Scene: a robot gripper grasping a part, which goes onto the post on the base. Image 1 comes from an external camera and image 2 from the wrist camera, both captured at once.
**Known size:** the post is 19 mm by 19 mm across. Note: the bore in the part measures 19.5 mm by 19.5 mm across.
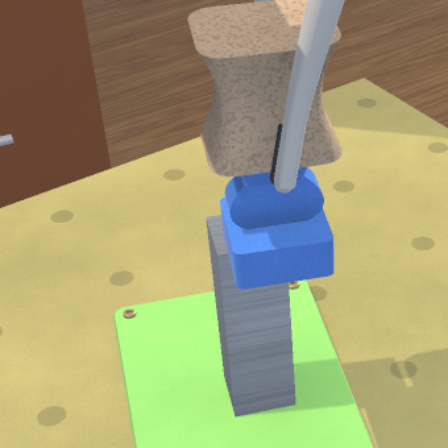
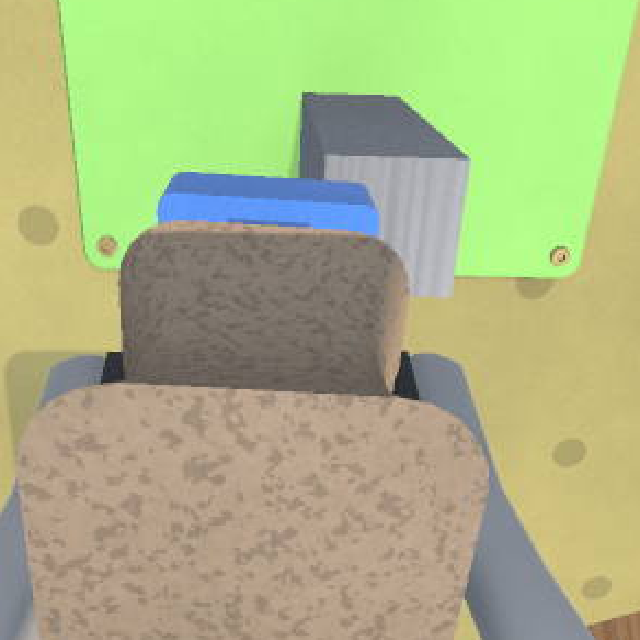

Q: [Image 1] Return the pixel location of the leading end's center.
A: x=277, y=253
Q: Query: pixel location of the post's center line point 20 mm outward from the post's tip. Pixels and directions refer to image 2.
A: x=417, y=280
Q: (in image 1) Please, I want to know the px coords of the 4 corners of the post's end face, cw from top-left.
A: x=205, y=217, x=271, y=206, x=286, y=243, x=217, y=255
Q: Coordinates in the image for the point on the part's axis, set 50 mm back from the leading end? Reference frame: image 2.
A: x=255, y=482
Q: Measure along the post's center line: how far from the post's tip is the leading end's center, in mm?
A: 2.7 mm
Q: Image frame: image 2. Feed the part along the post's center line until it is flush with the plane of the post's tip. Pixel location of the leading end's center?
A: x=266, y=267
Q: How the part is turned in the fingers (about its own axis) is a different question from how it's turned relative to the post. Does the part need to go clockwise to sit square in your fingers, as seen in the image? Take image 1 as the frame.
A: No
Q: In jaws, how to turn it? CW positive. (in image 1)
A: -2.9°
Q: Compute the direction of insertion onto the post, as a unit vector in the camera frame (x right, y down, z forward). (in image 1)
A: [0.01, 0.79, 0.62]
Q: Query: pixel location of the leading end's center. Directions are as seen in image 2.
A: x=266, y=273
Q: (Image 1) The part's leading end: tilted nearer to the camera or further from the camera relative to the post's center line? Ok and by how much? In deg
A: further, 1.5°
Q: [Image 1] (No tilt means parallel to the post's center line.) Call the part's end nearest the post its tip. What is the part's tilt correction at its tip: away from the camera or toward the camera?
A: The tip needs 1.5° toward the camera.
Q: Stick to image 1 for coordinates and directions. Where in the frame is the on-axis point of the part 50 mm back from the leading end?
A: x=267, y=86
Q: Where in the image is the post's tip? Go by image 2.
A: x=391, y=230
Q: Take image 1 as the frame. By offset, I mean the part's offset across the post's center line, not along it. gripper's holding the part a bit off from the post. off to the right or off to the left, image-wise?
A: to the right
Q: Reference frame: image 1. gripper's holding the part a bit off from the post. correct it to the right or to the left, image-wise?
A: to the left
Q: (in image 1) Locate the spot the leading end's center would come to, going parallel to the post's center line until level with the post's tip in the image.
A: x=278, y=261
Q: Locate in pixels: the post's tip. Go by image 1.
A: x=245, y=230
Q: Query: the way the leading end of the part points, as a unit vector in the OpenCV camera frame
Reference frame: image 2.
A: [-0.02, -0.50, 0.87]
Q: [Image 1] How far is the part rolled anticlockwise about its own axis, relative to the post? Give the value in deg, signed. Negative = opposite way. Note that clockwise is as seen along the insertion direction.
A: -1.9
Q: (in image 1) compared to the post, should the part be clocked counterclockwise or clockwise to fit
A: counterclockwise
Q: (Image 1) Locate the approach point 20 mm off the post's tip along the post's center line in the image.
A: x=240, y=168
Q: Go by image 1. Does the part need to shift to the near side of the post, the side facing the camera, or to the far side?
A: far
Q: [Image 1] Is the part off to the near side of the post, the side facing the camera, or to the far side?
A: near
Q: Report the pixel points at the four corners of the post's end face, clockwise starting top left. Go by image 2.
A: x=325, y=155, x=470, y=159, x=451, y=297, x=318, y=295
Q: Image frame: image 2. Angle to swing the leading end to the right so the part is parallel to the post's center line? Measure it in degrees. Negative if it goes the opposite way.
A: -1.4
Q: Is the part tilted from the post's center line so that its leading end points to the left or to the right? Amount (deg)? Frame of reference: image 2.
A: right, 1.4°
